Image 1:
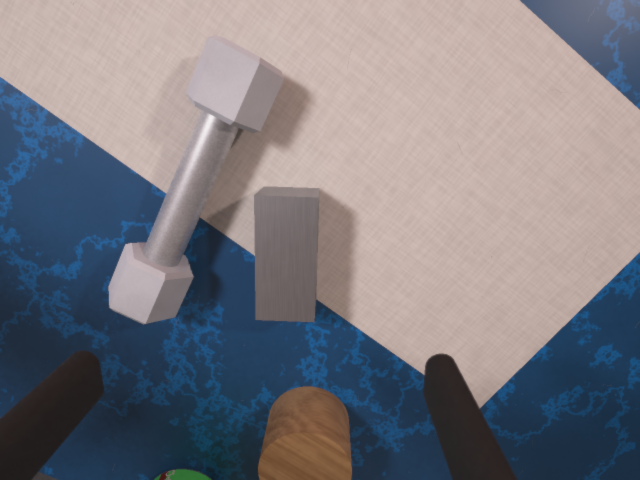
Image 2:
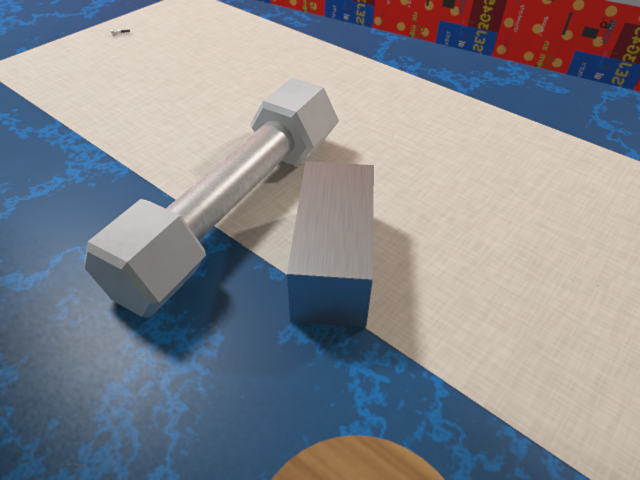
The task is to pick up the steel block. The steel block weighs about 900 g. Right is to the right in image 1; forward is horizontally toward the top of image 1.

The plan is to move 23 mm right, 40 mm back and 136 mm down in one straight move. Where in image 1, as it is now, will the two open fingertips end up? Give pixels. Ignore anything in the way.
[250, 309] and [409, 310]

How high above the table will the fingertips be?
21 mm

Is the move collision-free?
Yes

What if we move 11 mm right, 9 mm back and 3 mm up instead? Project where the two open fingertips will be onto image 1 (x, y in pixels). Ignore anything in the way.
[135, 402] and [457, 406]

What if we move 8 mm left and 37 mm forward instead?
[62, 270] and [405, 271]

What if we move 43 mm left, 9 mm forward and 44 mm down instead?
[57, 295] and [303, 297]
